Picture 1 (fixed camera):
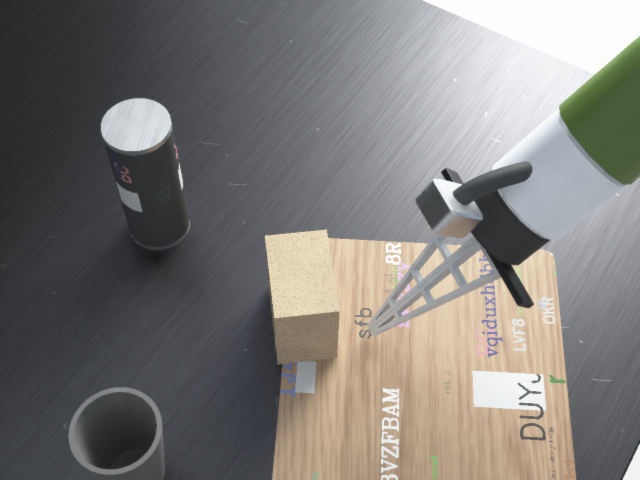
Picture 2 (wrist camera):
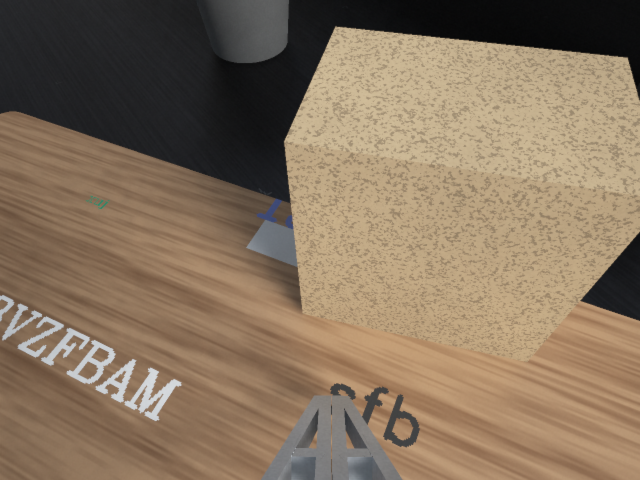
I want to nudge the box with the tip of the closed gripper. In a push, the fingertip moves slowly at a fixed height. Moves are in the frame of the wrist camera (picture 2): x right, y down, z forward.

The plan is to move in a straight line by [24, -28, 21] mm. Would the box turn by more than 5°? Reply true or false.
false
